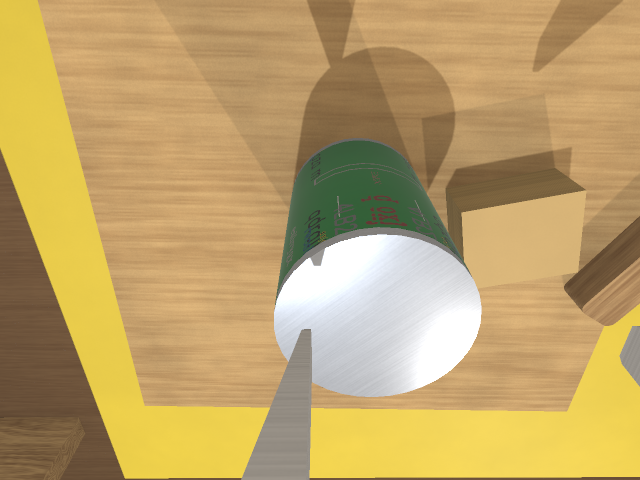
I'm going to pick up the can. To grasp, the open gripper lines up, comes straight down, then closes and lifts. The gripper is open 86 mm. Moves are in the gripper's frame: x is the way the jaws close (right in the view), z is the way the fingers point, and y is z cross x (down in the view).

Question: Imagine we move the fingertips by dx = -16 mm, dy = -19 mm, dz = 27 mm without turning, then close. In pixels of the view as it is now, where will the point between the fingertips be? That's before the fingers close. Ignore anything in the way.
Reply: [398, 235]

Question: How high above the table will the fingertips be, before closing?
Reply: 113 mm

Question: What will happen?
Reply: The fingers miss it, and close on air.

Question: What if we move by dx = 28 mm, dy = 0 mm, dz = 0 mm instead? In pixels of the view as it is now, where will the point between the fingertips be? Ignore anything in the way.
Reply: [570, 341]

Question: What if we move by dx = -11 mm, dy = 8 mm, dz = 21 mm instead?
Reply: [410, 317]
